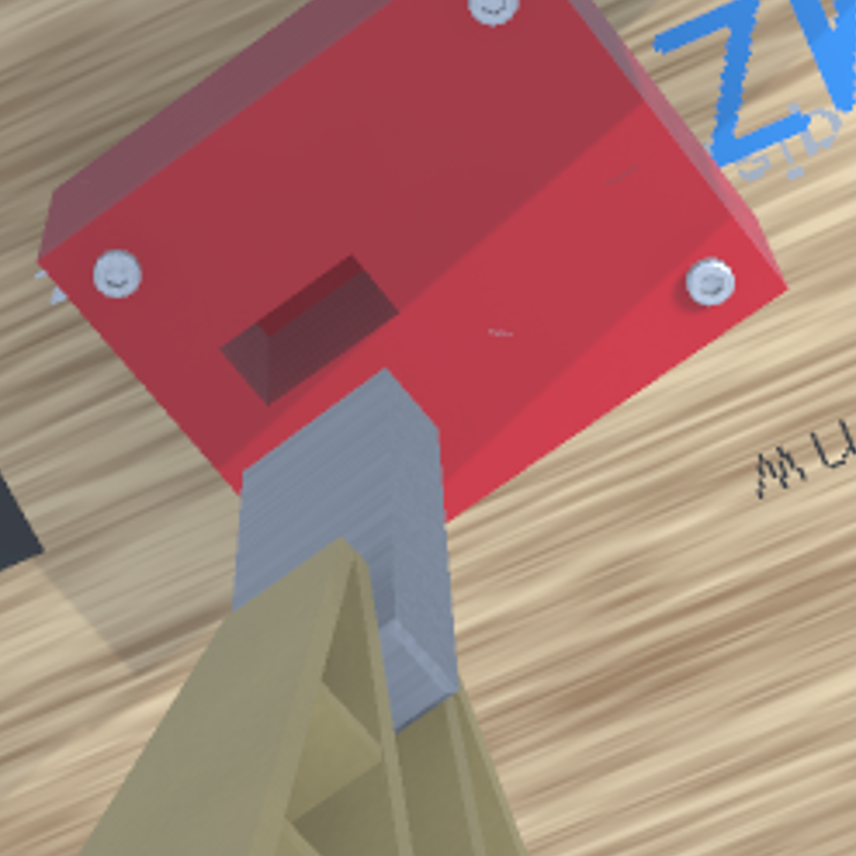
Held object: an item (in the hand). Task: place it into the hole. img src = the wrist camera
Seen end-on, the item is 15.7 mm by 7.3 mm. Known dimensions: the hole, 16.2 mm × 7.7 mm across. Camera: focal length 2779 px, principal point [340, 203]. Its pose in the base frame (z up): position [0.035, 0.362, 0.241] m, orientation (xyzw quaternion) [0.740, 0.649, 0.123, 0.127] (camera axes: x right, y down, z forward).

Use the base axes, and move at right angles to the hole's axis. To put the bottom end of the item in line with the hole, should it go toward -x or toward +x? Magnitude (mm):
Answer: 1 mm +x
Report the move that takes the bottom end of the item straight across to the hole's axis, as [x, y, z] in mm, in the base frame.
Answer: [0.8, -2.7, 0.0]
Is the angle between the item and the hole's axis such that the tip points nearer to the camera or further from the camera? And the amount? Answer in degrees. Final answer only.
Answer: 1° further
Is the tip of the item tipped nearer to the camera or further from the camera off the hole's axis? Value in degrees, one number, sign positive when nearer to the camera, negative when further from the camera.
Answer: -1
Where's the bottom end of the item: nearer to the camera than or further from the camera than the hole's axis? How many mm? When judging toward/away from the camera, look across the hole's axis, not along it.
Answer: 1 mm nearer
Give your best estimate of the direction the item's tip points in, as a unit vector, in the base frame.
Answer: [0.03, 0.01, -1.00]
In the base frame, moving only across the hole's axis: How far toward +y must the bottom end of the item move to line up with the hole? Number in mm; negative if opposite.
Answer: -3
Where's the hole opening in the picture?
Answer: [309, 331]
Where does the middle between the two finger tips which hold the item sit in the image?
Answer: [340, 641]
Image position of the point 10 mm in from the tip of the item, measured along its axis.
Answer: [340, 496]
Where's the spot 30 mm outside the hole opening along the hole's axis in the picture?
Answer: [311, 466]
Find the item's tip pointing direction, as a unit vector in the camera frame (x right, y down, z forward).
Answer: [0.00, -0.32, 0.95]
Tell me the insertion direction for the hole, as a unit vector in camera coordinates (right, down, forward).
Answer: [-0.02, -0.35, 0.94]
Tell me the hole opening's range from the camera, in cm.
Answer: 26.9 cm
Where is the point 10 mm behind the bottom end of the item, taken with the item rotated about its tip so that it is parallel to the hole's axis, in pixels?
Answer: [342, 498]
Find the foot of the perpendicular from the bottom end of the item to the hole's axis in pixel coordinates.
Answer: [311, 459]
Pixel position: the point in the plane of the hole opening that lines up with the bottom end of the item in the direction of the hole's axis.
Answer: [335, 319]
